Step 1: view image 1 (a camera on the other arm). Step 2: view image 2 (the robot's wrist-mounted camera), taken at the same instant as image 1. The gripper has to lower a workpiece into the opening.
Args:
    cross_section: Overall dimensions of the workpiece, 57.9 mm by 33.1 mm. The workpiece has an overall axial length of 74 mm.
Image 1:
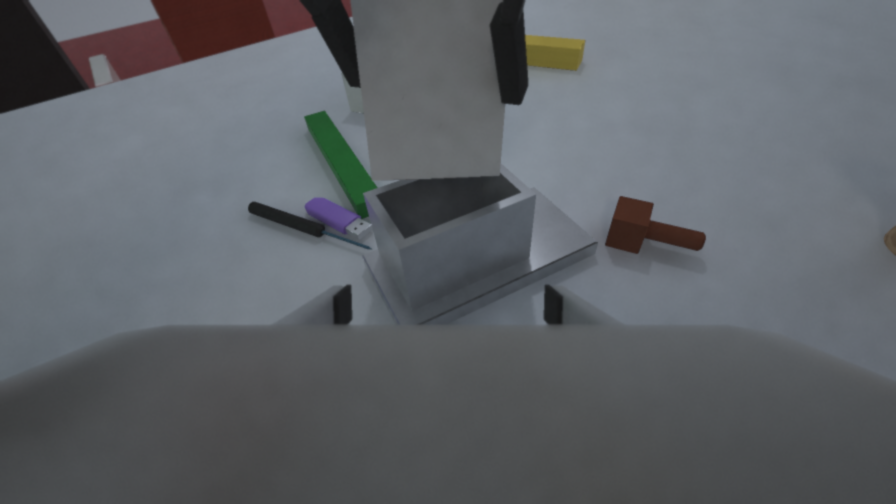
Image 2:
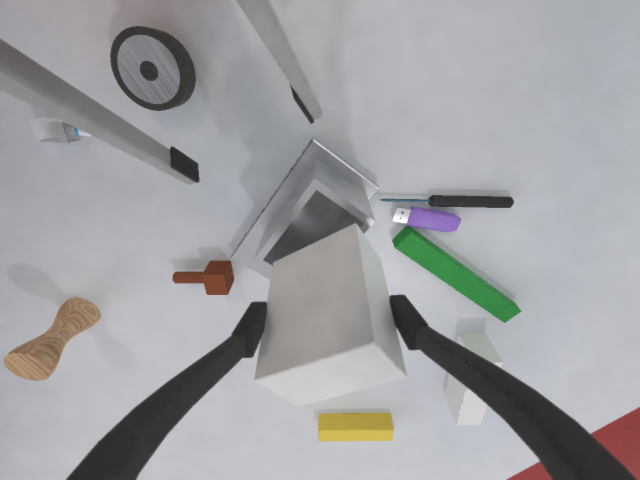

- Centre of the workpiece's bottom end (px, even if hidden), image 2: (326, 260)
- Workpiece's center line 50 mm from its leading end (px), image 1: (431, 51)
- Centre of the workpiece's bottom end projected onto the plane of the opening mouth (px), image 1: (436, 181)
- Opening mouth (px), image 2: (311, 242)

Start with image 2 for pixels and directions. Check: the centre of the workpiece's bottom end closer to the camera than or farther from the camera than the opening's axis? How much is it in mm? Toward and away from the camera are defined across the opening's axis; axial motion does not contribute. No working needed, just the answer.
Farther, 6.4 mm

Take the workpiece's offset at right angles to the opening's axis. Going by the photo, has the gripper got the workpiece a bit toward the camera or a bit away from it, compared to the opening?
A bit away from the camera, 6.4 mm.
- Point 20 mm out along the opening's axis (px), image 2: (310, 259)

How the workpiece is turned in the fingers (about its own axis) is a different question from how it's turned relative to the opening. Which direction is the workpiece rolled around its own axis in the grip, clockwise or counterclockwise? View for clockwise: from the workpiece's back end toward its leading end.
Counterclockwise
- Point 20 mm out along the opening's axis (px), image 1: (444, 158)
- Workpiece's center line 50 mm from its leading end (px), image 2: (328, 330)
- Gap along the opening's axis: 10.7 mm
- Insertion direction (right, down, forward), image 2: [0.01, -0.50, 0.86]
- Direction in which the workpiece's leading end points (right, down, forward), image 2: [0.00, -0.65, 0.76]

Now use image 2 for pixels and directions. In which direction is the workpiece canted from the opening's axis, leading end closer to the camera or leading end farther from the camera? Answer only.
Closer

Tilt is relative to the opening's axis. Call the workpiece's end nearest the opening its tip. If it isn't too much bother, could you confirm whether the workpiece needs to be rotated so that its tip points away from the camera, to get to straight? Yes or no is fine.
Yes
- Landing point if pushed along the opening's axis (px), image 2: (326, 250)
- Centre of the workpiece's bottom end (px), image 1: (434, 163)
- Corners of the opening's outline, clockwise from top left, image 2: (316, 189), (364, 222), (307, 285), (262, 260)
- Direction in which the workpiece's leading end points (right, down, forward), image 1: [0.00, 0.81, 0.59]

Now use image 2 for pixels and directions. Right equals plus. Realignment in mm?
-9.9 mm

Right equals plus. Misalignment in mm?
9.9 mm
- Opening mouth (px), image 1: (447, 193)

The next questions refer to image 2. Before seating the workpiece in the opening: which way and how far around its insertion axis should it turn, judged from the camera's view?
counterclockwise 22.0°
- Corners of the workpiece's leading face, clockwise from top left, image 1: (376, 152), (486, 148), (498, 176), (373, 181)

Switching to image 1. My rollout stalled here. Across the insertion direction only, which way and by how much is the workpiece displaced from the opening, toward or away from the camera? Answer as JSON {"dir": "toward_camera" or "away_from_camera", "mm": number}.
{"dir": "away_from_camera", "mm": 10.6}
